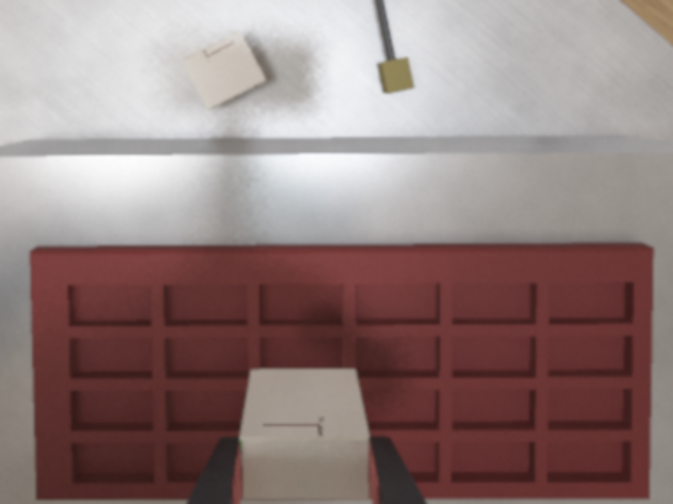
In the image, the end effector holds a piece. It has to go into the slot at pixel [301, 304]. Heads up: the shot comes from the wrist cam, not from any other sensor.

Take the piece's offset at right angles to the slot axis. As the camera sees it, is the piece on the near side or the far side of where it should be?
the far side

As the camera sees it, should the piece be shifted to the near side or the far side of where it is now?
the near side
